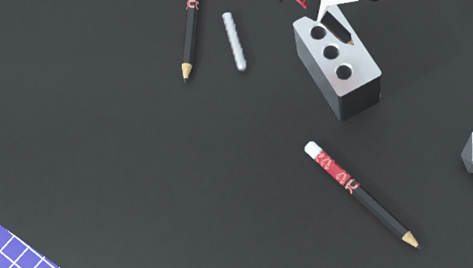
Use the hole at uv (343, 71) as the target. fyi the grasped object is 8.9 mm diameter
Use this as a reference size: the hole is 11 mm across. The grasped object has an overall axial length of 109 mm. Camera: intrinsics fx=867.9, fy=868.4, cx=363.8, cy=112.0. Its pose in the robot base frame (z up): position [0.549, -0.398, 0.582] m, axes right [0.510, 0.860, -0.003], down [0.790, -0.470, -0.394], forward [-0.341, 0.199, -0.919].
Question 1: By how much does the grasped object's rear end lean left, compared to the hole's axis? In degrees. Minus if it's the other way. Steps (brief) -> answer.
Bottom at (353, 44)
30 mm back along its center line: (337, 29)
If it were straight, that would be at (352, 23)
The difference has a component of 15.5 px left
At about 1.54 px/mm, that's 15.5 / 1.54 = 10.1 mm
Its rear end leans asin(10.1 / 30) = 20° that way, so its bottom points right
So: 20

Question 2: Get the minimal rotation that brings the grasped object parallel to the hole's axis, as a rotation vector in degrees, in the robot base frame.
[-20, 4, 0]

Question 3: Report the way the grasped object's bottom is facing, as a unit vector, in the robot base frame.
[0.07, 0.34, -0.94]

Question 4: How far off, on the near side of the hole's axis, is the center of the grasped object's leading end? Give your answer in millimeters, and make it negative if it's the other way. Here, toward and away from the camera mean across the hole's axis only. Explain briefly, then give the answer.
Bottom at (353, 44), hole at (343, 71)
Gap along the axis ≈ 11.7 mm
Pushed straight in, it lands at (353, 52)
Its miss has a component of 18.4 px to the far side
Scale that way ≈ 1.3 px/mm
Offset = 18.4 / 1.3 = 14.2 mm
So: -14.2

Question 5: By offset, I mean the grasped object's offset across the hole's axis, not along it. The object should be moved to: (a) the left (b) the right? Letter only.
a

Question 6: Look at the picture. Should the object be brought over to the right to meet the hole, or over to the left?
left

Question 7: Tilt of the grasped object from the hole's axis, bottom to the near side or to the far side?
Far side

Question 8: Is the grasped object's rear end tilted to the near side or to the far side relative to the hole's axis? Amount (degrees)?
Near side, 6°

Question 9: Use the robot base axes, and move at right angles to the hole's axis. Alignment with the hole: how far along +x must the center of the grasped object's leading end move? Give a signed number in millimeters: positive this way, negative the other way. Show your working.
Move right ≈ -7.2 mm, along [0.47, 0.88, 0.00]
Move to the far side ≈ -14.2 mm, along [-0.88, 0.47, 0.00]
x: -7.2 × 0.47 + -14.2 × -0.88 = 9.1 mm
So: 9.1

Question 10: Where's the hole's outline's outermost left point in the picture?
(335, 71)

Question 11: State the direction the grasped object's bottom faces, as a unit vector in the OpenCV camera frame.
[0.33, 0.26, 0.91]

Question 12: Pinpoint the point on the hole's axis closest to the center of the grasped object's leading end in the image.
(343, 64)
